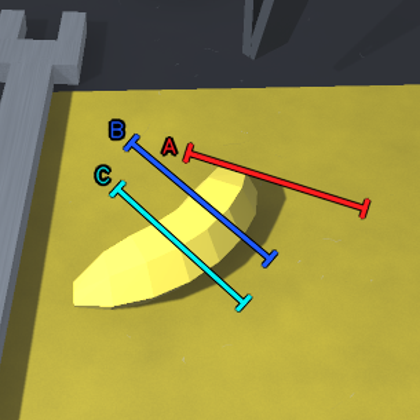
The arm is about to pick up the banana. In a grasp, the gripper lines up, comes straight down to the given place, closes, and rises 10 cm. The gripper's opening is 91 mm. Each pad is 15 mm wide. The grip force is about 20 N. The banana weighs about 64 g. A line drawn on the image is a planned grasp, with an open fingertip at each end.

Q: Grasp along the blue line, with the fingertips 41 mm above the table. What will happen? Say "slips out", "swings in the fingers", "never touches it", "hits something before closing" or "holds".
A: never touches it
